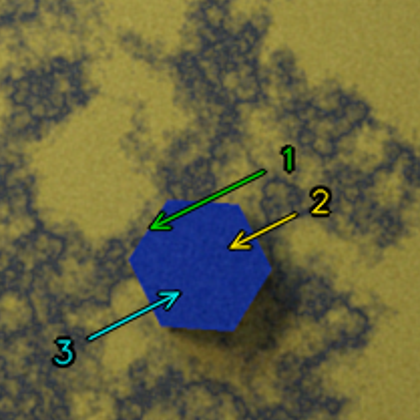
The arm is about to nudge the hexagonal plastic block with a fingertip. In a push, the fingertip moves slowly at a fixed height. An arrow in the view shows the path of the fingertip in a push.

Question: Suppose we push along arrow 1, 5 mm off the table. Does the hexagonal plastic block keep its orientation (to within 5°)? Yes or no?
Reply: No
